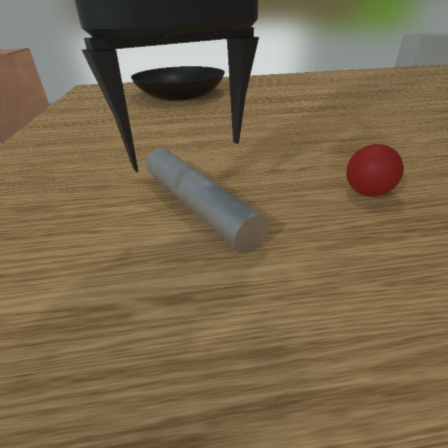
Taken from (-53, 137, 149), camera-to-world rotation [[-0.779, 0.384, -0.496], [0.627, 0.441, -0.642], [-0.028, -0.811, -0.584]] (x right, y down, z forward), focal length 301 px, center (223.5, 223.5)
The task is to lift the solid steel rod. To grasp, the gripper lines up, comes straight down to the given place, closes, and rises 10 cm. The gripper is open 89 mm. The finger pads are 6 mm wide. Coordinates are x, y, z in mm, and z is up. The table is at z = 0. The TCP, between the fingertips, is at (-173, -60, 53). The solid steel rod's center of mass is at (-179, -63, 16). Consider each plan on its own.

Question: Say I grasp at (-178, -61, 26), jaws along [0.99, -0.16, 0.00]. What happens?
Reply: It slips out of the fingers as they lift.

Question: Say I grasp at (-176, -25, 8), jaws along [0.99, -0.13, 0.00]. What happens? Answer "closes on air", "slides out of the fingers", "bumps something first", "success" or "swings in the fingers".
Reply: swings in the fingers

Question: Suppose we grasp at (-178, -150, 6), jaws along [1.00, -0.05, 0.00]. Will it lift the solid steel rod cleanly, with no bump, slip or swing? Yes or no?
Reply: No

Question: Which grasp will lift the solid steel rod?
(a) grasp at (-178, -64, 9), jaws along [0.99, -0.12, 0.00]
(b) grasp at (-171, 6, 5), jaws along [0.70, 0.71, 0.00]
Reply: (a)

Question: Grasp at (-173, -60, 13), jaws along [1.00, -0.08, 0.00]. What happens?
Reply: It's held firmly, and lifts cleanly.

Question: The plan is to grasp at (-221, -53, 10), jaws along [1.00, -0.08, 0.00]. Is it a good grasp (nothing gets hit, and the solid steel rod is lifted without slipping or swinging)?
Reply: No

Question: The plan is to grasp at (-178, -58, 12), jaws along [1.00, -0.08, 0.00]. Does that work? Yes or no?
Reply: Yes

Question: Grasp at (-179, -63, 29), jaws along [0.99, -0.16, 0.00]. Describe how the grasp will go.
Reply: It slips out of the fingers as they lift.

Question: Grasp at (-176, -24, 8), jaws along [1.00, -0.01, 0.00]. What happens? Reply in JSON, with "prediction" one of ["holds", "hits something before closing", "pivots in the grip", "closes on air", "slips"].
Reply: {"prediction": "pivots in the grip"}

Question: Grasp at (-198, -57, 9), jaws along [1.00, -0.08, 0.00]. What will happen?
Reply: It's held firmly, and lifts cleanly.
